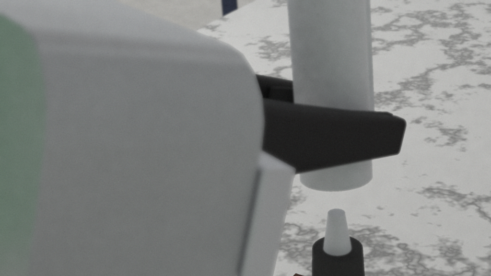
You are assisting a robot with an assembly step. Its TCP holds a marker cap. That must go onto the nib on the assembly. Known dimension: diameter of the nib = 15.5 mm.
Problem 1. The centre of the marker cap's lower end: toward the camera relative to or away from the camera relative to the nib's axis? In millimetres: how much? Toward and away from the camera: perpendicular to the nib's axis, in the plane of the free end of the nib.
away, 0.1 mm
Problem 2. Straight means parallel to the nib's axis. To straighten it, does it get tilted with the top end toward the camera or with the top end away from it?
Top toward
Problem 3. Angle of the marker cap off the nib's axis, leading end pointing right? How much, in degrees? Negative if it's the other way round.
1
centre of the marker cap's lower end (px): (336,178)
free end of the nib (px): (336,212)
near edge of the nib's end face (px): (336,217)
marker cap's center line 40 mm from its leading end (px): (327,29)
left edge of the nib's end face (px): (327,213)
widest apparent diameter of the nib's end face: 17 px
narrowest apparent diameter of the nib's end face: 8 px
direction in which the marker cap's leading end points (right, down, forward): [0.09, 0.95, 0.30]
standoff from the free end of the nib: 10.5 mm
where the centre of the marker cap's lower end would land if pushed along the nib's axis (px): (337,212)
